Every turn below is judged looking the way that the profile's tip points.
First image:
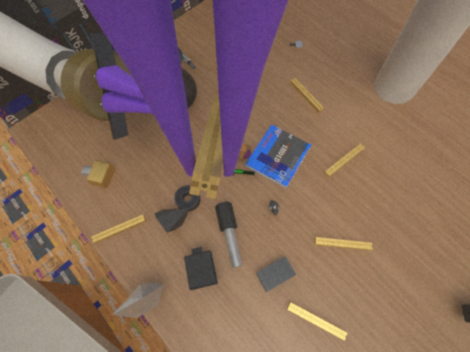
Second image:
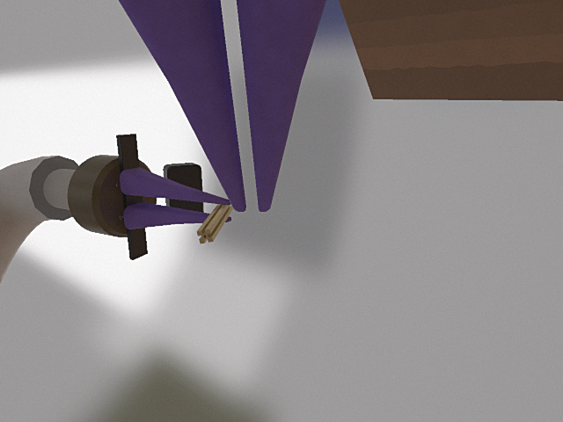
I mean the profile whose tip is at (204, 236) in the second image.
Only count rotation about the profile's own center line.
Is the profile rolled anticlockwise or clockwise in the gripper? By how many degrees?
Clockwise, 12°
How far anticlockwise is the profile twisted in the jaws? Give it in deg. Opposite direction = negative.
-12
